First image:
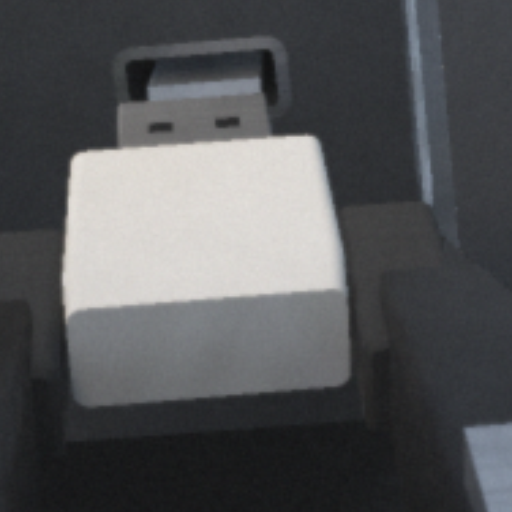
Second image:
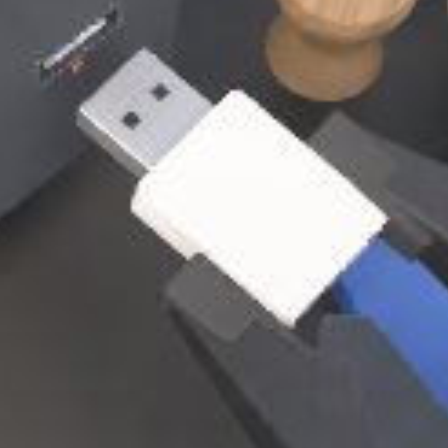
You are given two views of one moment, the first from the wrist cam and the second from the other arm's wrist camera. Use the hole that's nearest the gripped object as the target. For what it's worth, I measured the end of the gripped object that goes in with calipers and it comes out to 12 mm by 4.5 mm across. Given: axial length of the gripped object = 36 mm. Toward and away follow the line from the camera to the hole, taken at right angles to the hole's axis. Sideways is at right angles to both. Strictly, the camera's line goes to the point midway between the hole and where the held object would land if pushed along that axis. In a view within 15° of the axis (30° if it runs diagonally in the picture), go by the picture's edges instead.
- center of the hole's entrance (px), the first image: (202, 83)
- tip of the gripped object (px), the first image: (194, 122)
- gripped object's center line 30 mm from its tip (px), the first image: (206, 301)
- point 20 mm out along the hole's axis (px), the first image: (177, 170)
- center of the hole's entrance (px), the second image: (78, 45)
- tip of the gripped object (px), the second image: (108, 84)
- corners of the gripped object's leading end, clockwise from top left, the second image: (77, 108), (143, 45), (138, 61), (73, 123)
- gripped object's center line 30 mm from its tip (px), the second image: (295, 243)
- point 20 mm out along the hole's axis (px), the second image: (188, 157)
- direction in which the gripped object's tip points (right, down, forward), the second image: [-0.73, -0.66, 0.18]
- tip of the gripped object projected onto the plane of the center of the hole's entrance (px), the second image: (76, 52)
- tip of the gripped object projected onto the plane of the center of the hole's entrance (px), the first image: (200, 97)

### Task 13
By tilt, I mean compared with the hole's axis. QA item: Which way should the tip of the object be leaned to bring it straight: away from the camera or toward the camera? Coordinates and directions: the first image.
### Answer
The tip should be leaned 1.6° away from the camera.

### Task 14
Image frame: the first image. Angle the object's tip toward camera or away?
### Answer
away

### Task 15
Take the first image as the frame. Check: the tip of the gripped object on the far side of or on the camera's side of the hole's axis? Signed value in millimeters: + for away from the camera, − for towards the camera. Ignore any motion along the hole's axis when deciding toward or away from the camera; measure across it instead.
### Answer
1.3

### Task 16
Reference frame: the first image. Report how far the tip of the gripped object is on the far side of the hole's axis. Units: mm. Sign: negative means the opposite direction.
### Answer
1.3

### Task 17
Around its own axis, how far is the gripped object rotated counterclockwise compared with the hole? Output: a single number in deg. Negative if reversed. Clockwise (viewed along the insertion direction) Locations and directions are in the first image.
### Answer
-3.3

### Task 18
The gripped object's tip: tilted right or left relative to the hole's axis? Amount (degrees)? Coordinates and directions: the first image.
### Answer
left, 7.8°

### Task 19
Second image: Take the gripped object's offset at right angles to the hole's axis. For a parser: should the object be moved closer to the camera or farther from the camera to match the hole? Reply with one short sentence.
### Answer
It should be moved closer to the camera.

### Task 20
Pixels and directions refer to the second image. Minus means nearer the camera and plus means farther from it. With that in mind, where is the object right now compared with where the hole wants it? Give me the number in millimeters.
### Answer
+1.1 mm
